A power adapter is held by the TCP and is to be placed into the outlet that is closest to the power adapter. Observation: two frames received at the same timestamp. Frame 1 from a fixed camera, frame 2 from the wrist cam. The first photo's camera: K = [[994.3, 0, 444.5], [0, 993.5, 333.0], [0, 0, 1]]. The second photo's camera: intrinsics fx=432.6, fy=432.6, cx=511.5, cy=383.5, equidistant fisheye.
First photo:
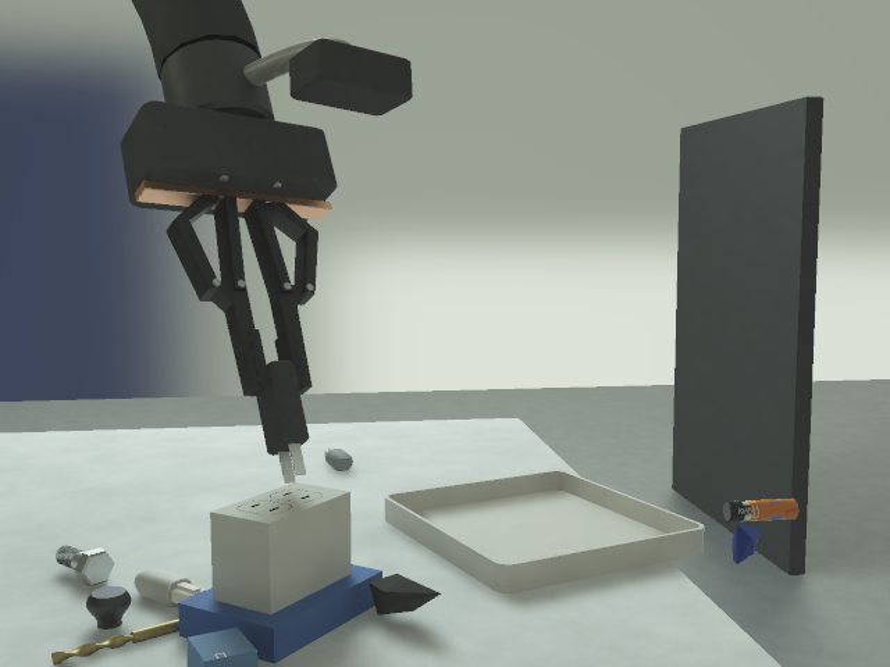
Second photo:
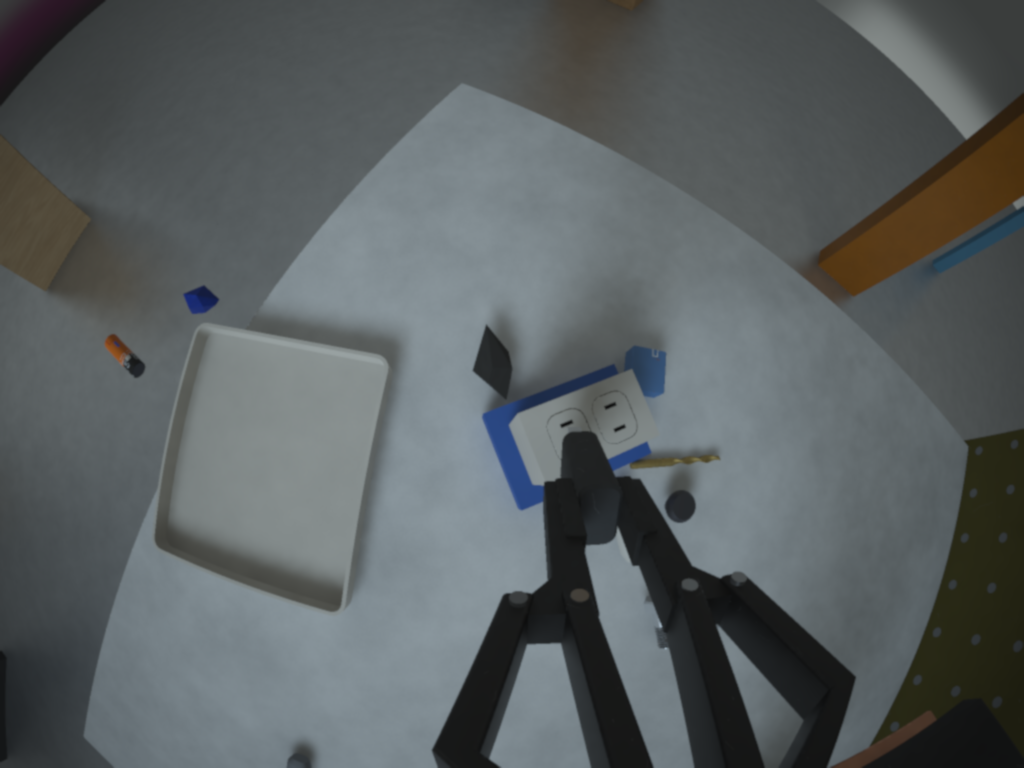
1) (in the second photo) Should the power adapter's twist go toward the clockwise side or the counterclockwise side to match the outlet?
counterclockwise
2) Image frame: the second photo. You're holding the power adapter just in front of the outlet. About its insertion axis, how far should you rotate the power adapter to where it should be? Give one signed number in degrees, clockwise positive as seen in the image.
-20°
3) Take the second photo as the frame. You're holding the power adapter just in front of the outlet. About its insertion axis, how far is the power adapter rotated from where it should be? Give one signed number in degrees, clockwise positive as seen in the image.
+20°
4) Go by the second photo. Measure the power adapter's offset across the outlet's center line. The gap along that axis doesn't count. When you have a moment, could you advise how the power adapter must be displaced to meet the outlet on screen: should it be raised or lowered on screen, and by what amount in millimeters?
Raised, 3.2 mm
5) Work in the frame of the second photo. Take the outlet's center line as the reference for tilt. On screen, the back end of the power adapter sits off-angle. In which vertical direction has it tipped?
Down
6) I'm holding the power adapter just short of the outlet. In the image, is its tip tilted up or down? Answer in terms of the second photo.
Up
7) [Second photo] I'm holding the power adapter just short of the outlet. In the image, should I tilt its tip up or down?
Down
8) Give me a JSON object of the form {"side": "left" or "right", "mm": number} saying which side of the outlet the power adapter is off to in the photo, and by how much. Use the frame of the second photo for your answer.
{"side": "left", "mm": 1.3}
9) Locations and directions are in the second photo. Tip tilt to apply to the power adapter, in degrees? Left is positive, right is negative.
+4°
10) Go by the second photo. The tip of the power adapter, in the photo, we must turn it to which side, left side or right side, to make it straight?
left
